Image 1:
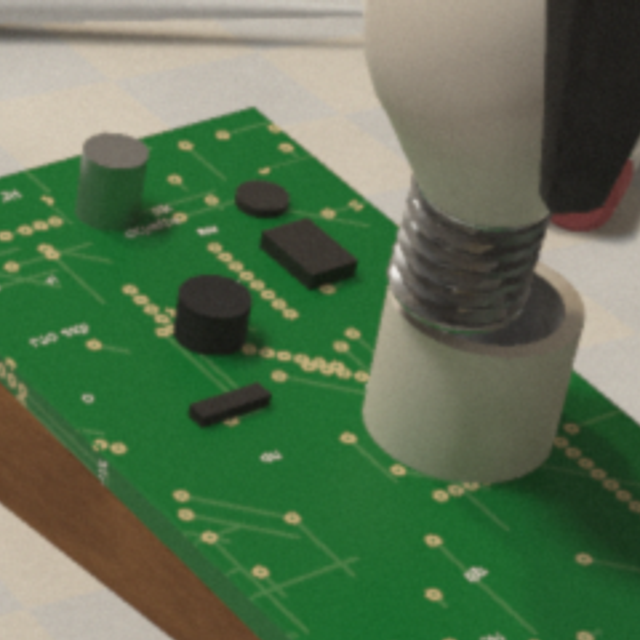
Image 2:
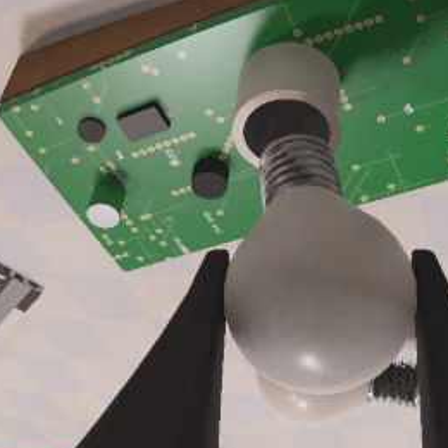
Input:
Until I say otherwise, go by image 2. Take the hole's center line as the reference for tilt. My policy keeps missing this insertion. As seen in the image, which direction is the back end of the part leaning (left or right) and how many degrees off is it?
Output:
Right, 7.9 degrees
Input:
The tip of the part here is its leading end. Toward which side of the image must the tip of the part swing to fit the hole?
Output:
Right
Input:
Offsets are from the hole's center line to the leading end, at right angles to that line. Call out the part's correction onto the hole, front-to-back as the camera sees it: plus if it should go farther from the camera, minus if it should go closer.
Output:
-3.6 mm
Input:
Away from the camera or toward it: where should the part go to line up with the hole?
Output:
Toward it
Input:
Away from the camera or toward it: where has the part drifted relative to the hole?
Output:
Away from it
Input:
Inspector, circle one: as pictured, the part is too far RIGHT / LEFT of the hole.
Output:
Right
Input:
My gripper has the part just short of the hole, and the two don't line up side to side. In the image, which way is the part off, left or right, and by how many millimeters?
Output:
Right, 1.6 mm
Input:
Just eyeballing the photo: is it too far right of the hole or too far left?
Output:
It's too far right.
